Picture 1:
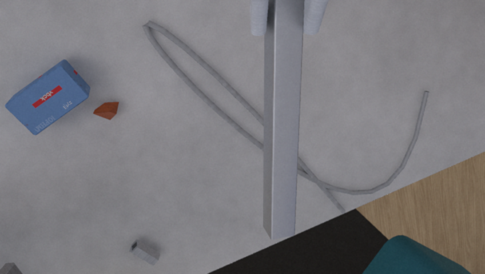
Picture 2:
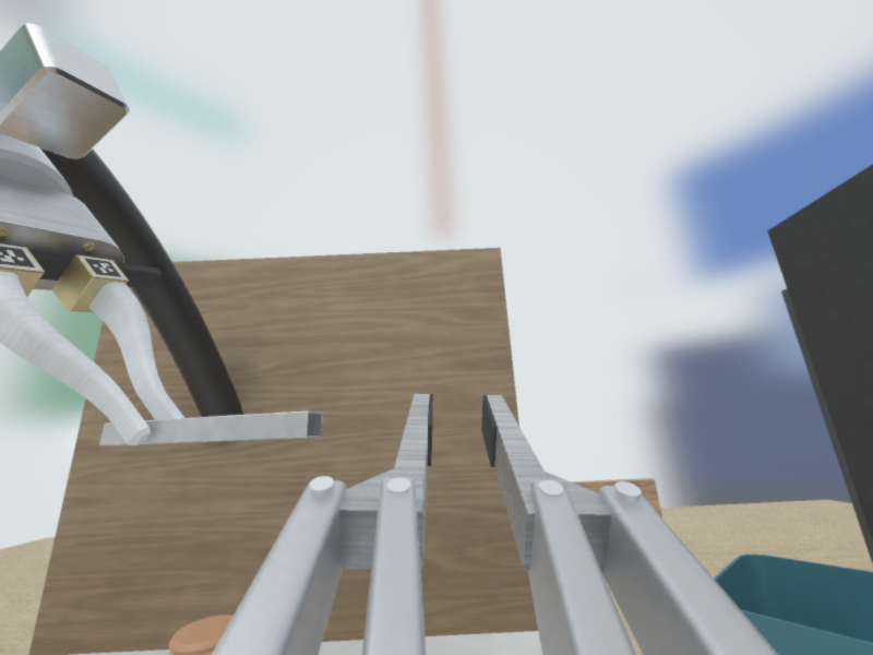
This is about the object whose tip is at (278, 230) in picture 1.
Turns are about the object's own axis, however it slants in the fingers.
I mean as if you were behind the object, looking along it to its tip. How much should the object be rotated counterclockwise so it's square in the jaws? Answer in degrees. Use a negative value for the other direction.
-17
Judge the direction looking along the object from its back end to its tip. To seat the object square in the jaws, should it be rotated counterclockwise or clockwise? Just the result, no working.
clockwise
